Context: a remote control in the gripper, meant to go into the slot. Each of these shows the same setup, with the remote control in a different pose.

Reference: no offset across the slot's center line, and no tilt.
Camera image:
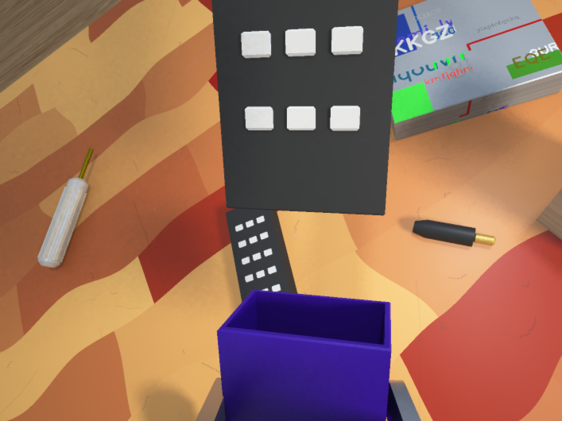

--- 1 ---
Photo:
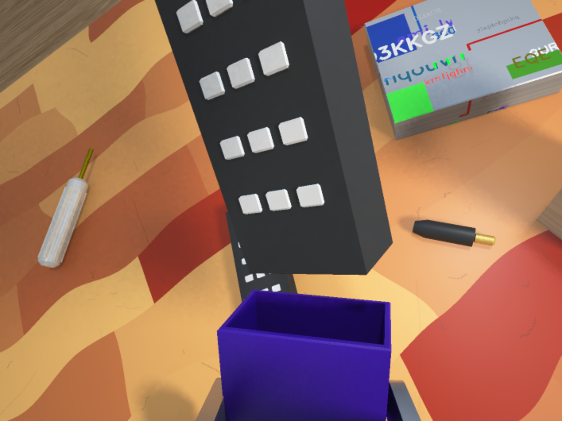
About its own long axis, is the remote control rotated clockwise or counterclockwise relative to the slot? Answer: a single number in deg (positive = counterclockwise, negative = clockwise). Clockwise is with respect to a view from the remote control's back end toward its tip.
-20
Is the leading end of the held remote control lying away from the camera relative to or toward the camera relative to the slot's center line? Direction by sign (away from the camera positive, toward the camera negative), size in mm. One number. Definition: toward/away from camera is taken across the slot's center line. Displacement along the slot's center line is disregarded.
3.4
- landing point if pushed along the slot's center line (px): x=318, y=307
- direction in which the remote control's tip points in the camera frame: [0.25, 0.92, 0.30]

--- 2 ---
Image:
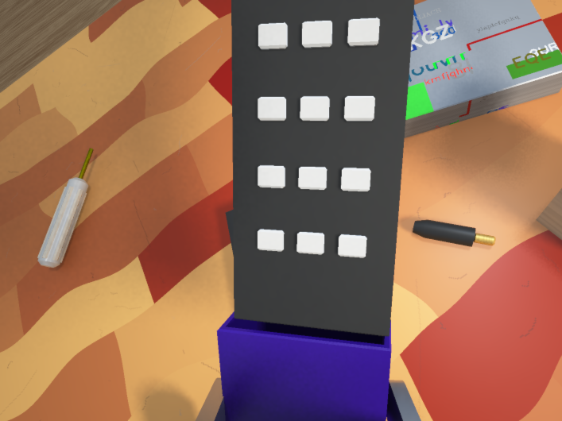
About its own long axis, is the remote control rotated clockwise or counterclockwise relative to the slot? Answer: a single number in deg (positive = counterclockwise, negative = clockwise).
0
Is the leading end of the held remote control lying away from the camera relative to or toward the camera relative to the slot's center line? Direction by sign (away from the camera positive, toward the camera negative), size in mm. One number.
-5.2
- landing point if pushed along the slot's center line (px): x=316, y=326
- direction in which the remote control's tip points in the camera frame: [-0.03, 0.98, 0.17]

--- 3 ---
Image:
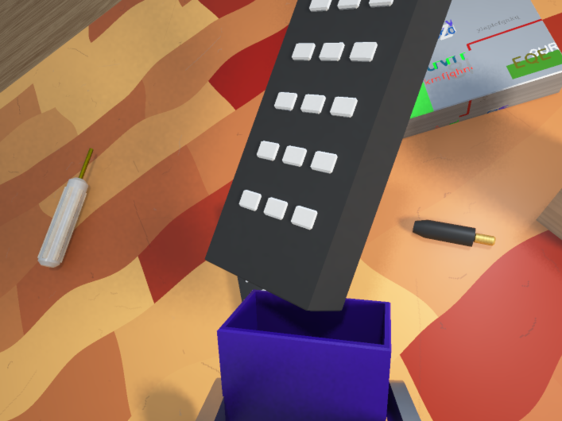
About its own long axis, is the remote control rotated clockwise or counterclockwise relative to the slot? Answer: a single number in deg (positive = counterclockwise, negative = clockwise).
-23
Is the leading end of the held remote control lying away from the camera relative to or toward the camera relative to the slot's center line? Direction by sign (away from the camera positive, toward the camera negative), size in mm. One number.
2.6
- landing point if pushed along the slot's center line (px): x=272, y=310
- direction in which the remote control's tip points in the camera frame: [-0.34, 0.94, -0.01]

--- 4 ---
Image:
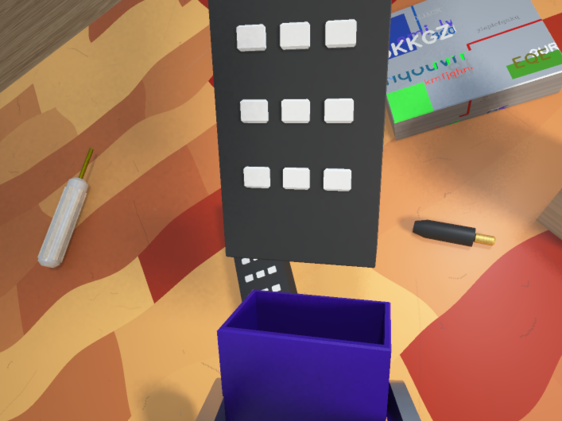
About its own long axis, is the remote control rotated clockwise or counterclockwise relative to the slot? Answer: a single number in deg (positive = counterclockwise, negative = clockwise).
0
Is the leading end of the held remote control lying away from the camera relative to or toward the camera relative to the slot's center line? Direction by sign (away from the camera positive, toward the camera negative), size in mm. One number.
0.8
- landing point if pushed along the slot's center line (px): x=306, y=312
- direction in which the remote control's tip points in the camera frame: [-0.01, 0.96, 0.28]

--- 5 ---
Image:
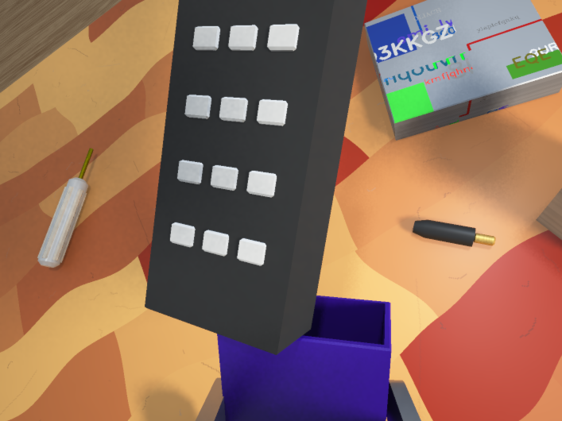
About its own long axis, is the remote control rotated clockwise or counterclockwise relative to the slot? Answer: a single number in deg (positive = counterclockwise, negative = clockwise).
-12
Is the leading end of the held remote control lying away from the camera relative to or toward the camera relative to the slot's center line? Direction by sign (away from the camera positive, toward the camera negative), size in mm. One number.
-5.2
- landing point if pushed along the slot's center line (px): x=230, y=332
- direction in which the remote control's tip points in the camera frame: [-0.17, 0.98, 0.12]
